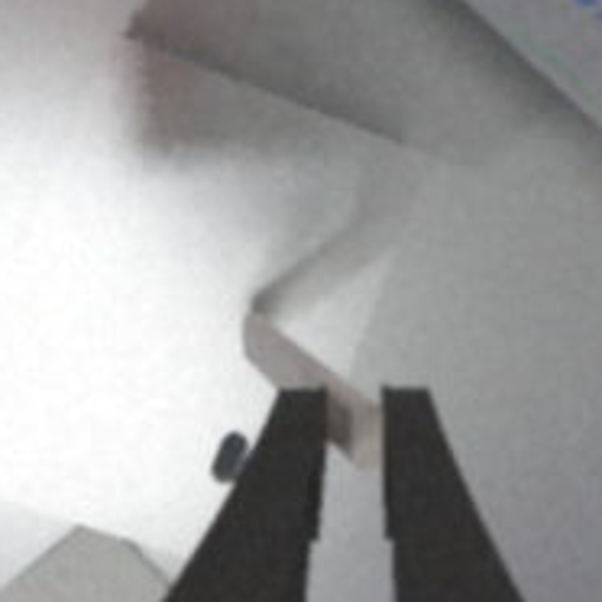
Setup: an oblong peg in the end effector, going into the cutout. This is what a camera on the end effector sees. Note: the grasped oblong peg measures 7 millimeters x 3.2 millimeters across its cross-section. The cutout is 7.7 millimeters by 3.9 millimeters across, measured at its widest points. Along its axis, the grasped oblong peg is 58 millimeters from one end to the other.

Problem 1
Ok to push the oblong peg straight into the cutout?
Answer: No. Swing the oblong peg's tail end 10 degrees left and 3 degrees farther from the camera, pivoting on its tip. Twist it 23 degrees clockwise, as seen from its tail end. Shift the oblong peg 5 mm left and 19 mm farther from the camera. Then guide it straight in.
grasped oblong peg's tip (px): x=252, y=337
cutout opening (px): x=229, y=458
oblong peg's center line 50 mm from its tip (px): x=347, y=418
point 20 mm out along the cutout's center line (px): x=231, y=507
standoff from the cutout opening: 6 mm
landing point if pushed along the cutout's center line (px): x=251, y=327
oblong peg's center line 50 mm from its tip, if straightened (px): x=269, y=450
